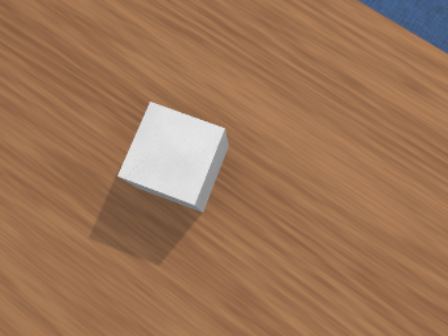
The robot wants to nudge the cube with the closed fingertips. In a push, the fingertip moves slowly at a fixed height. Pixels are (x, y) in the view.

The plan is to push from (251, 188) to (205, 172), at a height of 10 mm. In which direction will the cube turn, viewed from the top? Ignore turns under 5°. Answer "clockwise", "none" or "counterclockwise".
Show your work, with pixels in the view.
In the view, it goes mostly left.
The center of mass is at (177, 159). Projected to the push's height, it's at (180, 163).
The push's line passes through the center of mass.
Pushing left, through the center of mass, slides it with almost no turn.
Answer: none
